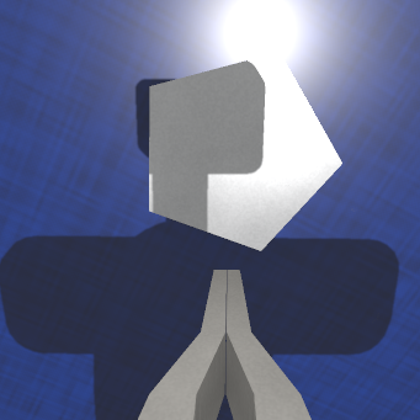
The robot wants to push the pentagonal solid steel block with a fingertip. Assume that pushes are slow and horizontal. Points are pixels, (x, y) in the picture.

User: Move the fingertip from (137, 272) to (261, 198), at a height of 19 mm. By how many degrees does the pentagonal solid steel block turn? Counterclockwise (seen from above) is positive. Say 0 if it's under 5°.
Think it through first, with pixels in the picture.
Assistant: In the picture, it goes mostly right.
The center of mass is at (235, 143).
The push's line passes below the center of mass.
Pushing right, below the center of mass, turns it counterclockwise.
Answer: 31
